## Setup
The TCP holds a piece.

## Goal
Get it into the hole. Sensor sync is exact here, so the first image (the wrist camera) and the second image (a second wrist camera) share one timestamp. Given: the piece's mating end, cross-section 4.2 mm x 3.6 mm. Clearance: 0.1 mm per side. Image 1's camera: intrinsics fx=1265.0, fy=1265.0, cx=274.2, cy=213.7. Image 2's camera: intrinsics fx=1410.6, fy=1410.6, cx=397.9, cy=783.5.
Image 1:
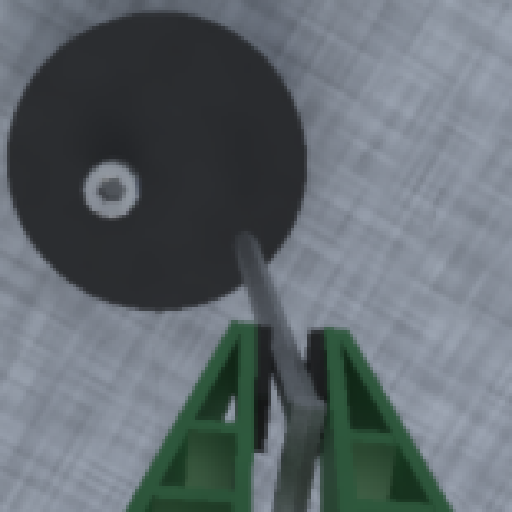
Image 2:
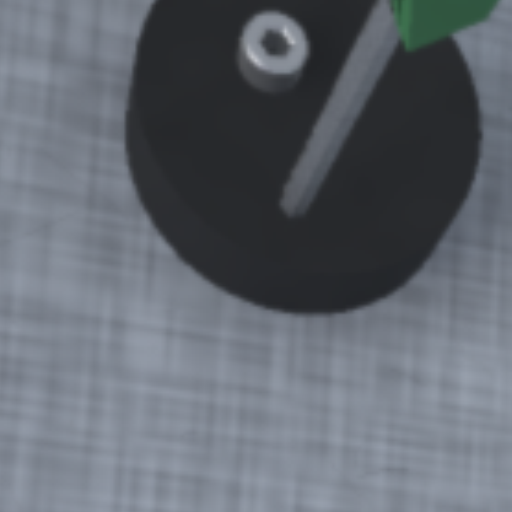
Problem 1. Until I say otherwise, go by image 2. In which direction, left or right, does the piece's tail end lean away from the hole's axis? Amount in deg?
right, 2°

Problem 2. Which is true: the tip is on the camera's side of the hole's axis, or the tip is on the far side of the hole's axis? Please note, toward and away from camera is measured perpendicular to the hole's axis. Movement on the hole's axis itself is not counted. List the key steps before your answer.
Tip at [293, 203], hole at [276, 41]
Gap along the axis ≈ 0.3 mm
Pushed straight in, it lands at [292, 204]
Its miss has a component of 141.6 px towards the camera
Scale that way ≈ 6.29 px/mm
Offset = 141.6 / 6.29 = 22.5 mm
So: camera's side

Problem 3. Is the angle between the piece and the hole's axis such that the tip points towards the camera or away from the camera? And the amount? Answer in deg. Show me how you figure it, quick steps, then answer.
Tip at [293, 203]
30 mm back along its center line: [346, 100]
If it were straight, that would be at [344, 79]
The difference has a component of 17.8 px towards the camera
At about 7.33 px/mm, that's 17.8 / 7.33 = 2.4 mm
Its tail end leans asin(2.4 / 30) = 5° that way, so its tip points away from the camera
So: away, 5°

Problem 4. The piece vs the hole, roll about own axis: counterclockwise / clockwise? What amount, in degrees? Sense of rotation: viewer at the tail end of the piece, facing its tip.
Unclear from this view: somewhere between 4° counterclockwise and 36° counterclockwise. I'd look again from closer, or from another side.

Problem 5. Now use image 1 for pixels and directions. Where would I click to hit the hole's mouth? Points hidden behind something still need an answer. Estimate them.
[110, 190]

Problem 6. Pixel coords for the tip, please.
[244, 242]

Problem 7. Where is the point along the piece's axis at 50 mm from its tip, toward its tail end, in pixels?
[274, 331]

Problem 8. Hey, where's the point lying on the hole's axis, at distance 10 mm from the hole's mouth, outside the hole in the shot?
[104, 201]

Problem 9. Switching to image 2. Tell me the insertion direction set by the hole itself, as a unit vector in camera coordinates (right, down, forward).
[-0.28, 0.11, 0.95]

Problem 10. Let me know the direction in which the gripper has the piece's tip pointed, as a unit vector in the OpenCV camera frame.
[-0.29, 0.03, 0.96]

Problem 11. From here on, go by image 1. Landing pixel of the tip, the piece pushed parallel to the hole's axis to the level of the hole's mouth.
[244, 241]
